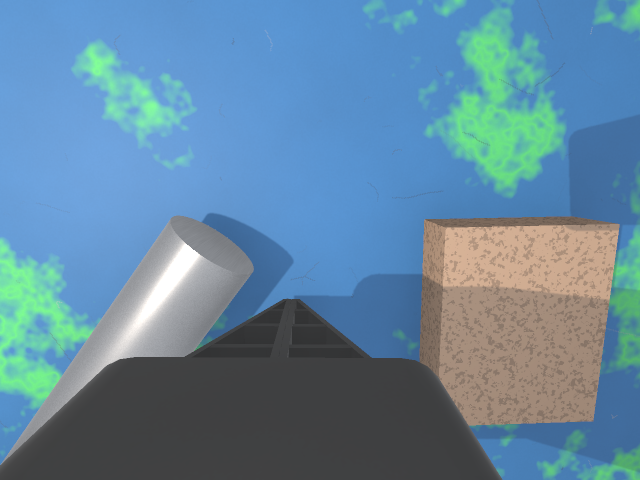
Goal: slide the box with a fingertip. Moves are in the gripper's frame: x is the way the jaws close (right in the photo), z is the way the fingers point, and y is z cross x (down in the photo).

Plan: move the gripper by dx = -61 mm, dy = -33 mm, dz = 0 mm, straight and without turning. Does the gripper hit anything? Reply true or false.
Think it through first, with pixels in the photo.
Path of the gripper's tip: [291, 317] to [146, 242]
Height above the table: 7 mm to 7 mm
After 15 mm, a finger hits the solid steel rod at [232, 292].
Answer: true

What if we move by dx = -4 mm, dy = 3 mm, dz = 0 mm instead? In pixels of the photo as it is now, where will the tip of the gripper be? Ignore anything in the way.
[282, 323]

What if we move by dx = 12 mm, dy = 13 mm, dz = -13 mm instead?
[318, 358]

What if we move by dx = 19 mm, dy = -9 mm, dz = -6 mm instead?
[336, 303]
